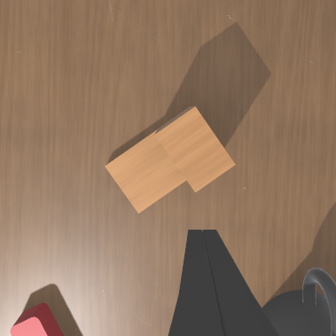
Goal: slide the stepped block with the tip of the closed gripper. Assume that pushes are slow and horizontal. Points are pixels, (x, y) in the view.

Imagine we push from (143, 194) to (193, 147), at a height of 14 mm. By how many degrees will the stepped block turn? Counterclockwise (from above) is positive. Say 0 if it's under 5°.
26
